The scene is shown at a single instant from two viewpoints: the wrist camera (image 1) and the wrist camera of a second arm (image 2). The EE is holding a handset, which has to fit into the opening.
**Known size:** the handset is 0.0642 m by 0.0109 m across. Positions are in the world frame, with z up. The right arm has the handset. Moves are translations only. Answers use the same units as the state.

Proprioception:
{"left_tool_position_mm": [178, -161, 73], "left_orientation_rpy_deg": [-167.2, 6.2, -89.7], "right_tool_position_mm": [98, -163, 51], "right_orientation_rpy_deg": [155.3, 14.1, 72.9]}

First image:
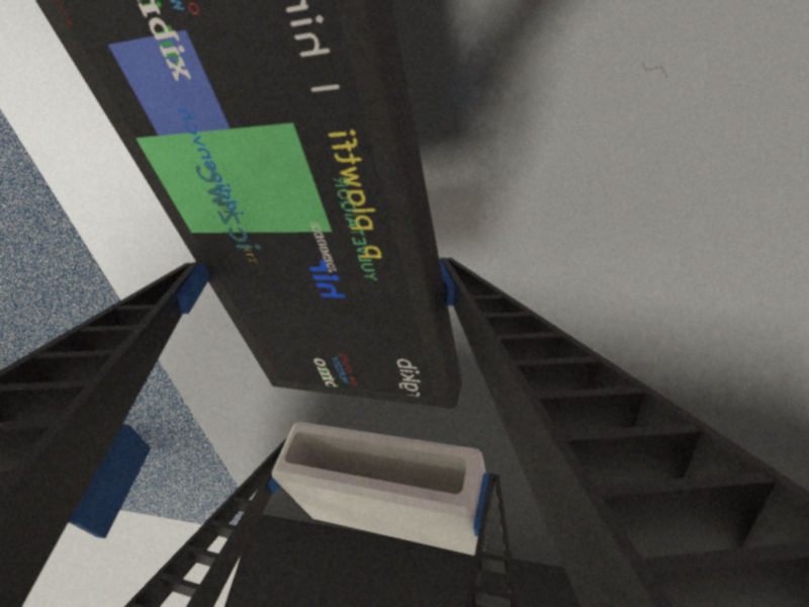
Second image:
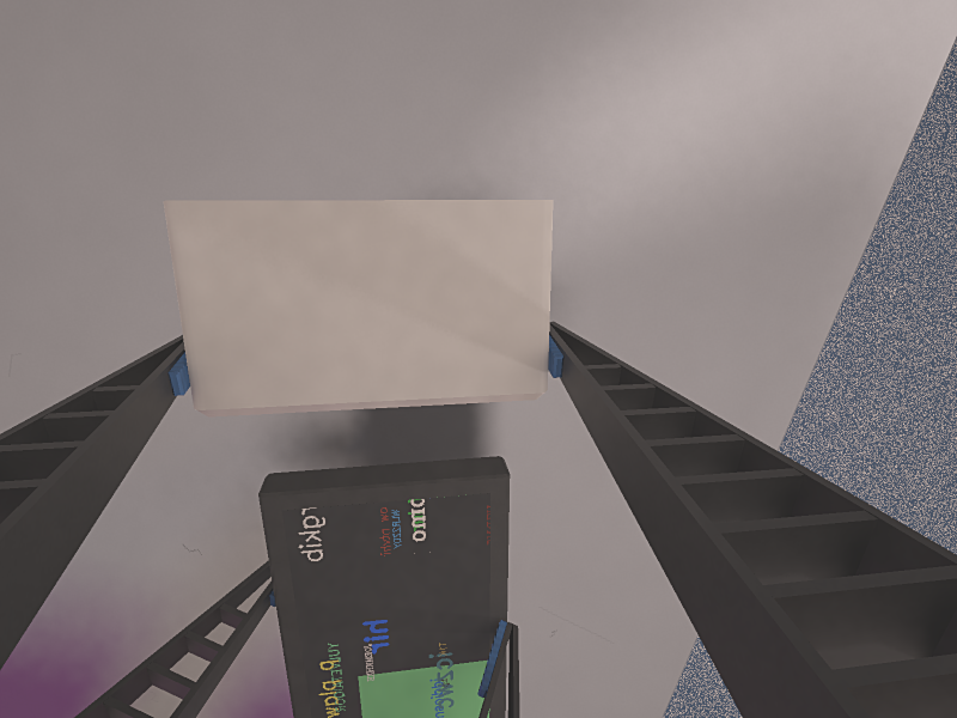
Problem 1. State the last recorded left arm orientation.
[-167.2, 6.2, -89.7]
